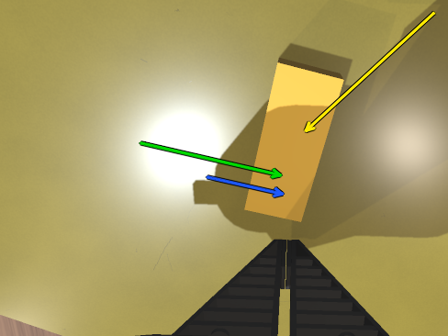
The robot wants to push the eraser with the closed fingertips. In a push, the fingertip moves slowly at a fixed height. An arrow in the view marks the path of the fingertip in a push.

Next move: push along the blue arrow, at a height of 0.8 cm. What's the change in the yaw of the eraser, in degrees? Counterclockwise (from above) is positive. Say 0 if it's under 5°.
32
